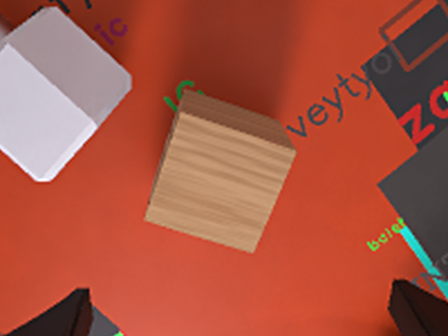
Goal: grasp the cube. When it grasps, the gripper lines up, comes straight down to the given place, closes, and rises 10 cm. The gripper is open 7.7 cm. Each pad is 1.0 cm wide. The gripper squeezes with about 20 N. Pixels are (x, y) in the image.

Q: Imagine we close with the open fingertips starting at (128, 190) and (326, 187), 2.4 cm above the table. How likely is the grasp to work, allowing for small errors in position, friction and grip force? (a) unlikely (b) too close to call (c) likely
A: c
